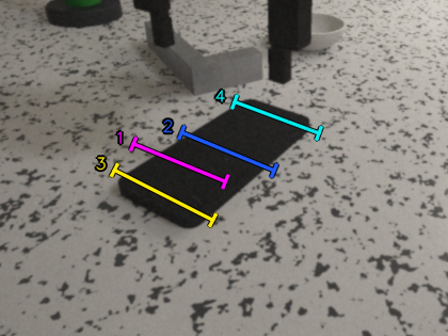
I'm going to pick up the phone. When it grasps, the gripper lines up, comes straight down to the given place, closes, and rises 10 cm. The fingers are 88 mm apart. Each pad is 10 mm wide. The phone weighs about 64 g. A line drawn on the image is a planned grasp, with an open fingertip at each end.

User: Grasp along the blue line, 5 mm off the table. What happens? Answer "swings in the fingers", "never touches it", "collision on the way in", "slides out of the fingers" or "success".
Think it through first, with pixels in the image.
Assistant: Open fingertips: [181, 132] and [274, 170]
Way in: clear.
The fingers overlap it by 3 mm from their tips.
Width at the pads: 67 mm
Once gripped, the pads press on it head-on.
Weight: about 64 g
Center of mass: [225, 151], 1 mm horizontally from the middle of where it's gripped
The pads can hold that.
Answer: success
